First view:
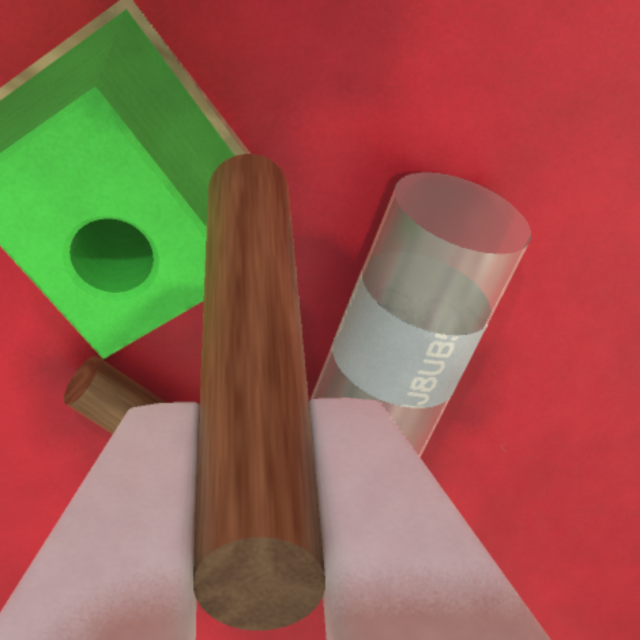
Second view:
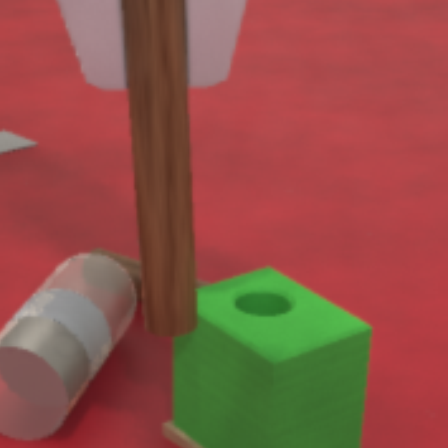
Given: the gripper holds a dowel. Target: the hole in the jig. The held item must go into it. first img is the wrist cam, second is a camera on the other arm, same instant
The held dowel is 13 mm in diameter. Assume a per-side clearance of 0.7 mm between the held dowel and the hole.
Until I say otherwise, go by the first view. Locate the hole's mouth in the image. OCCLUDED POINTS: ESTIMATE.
[110, 259]
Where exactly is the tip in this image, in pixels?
[248, 191]
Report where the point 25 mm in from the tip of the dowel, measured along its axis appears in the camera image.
[250, 268]
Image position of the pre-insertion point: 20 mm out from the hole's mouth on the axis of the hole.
[93, 323]
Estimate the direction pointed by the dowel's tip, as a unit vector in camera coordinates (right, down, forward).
[0.00, -0.59, 0.81]
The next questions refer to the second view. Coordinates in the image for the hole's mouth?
[263, 301]
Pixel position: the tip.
[171, 323]
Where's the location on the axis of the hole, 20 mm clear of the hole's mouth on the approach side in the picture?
[266, 227]
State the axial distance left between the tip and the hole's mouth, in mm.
0.5
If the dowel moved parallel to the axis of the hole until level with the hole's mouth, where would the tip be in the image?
[171, 325]
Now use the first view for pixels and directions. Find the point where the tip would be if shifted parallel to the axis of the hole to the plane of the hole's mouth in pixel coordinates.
[248, 190]
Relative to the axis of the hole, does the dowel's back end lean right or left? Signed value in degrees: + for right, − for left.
3
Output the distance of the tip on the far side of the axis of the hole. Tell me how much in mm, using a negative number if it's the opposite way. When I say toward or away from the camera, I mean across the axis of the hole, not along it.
-17.7
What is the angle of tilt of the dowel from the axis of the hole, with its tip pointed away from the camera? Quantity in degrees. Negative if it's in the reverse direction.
1
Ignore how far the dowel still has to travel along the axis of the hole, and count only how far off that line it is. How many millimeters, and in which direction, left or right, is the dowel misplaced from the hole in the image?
20.3 mm, right
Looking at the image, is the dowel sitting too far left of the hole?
No
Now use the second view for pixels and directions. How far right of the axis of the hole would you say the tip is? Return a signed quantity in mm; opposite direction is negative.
-22.6
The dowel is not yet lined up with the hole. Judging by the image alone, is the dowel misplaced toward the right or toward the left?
Toward the left
